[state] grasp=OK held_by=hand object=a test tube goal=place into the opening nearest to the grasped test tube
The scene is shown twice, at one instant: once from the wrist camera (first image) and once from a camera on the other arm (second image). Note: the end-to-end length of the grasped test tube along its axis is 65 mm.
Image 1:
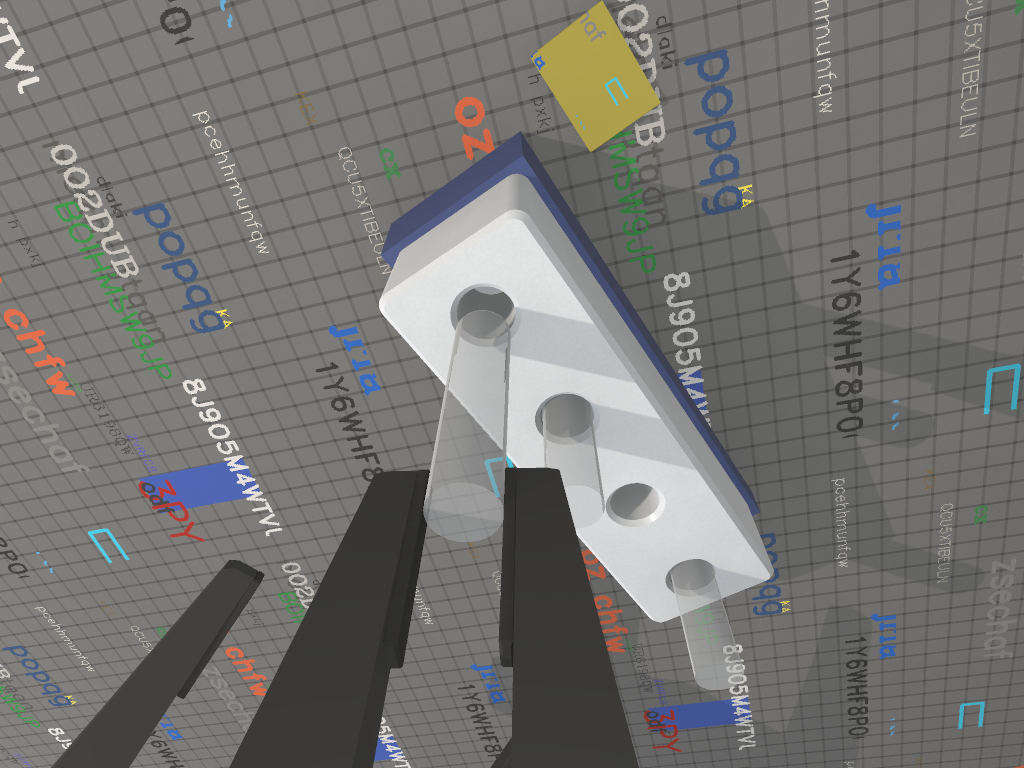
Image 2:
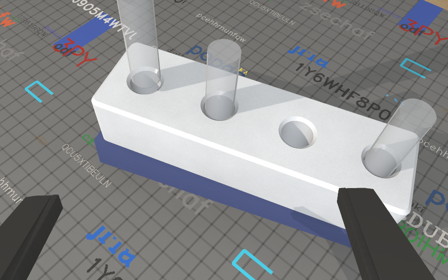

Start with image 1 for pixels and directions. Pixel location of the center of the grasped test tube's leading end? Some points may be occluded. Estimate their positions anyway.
(483, 332)
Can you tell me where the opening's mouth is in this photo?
(485, 316)
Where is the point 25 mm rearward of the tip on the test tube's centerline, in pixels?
(477, 386)
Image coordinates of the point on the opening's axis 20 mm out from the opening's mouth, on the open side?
(481, 355)
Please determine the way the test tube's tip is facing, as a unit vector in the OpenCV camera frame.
[0.02, -0.54, 0.84]
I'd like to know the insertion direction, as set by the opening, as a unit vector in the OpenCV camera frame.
[0.02, -0.54, 0.84]
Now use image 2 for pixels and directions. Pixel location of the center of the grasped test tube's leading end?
(146, 78)
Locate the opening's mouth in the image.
(145, 80)
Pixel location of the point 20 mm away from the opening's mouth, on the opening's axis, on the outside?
(141, 50)
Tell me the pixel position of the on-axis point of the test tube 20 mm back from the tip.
(141, 47)
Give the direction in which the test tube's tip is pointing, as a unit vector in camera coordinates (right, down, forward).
[-0.06, 0.54, 0.84]
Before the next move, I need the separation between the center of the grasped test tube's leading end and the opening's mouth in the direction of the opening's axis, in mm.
4.3
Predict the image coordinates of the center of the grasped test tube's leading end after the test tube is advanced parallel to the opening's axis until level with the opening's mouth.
(147, 84)
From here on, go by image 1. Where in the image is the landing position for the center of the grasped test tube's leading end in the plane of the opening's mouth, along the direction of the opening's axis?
(484, 325)
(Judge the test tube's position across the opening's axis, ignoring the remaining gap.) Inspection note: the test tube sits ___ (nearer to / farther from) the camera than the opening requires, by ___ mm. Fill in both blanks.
Farther from, 2.7 mm
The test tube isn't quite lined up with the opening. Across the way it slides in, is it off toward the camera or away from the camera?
away
